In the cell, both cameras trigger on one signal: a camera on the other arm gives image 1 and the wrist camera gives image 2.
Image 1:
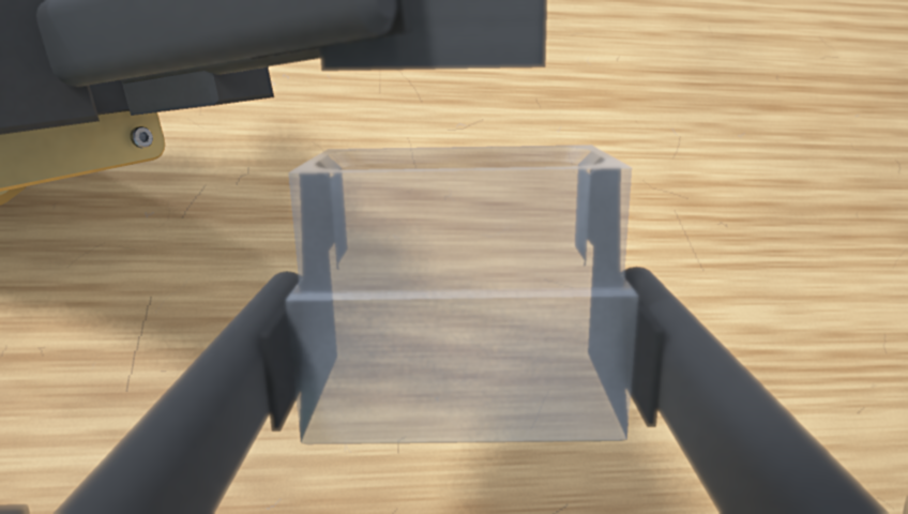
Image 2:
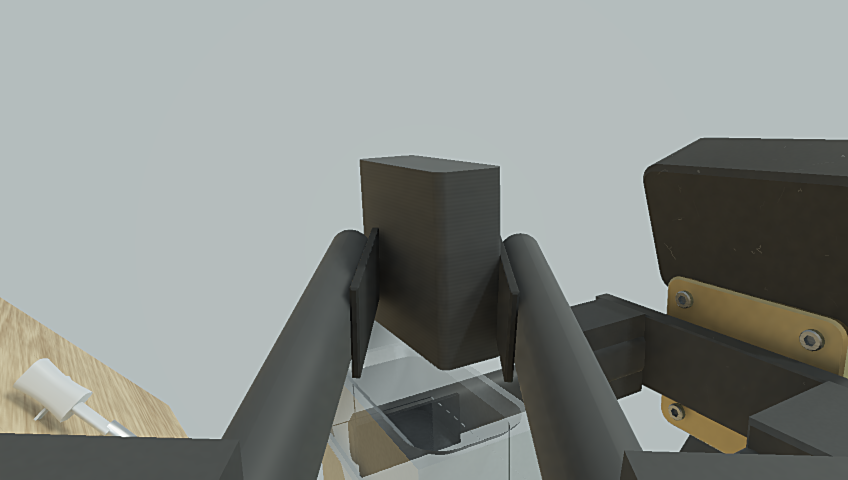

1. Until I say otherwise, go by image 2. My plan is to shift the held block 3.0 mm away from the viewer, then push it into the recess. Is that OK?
Yes. It's already straight, so go ahead.
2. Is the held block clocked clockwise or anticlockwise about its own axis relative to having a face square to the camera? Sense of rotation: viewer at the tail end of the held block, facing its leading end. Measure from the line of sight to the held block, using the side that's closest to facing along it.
Anticlockwise
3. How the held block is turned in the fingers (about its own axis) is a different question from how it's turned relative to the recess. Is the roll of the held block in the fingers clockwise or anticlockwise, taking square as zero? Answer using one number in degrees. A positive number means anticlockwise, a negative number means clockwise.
29
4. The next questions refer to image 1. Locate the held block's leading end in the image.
(434, 69)
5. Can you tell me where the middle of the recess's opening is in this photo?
(459, 157)
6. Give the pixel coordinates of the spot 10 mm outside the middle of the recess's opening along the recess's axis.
(458, 82)
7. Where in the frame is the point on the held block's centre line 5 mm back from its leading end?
(433, 29)
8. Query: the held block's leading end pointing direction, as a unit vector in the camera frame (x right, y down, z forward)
[0.02, 0.95, 0.30]
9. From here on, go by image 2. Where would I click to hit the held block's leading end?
(428, 332)
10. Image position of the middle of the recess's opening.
(423, 387)
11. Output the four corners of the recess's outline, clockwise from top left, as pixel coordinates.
(344, 363), (420, 344), (521, 418), (428, 450)
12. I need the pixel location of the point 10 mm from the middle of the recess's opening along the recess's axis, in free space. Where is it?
(421, 335)
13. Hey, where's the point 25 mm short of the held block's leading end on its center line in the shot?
(423, 186)
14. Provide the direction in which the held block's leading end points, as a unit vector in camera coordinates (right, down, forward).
[0.03, 0.97, 0.23]
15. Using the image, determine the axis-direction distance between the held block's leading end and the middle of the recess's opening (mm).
11.8 mm
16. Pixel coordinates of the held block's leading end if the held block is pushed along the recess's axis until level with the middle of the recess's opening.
(430, 395)
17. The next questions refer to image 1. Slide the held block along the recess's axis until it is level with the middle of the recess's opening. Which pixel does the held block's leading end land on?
(436, 157)
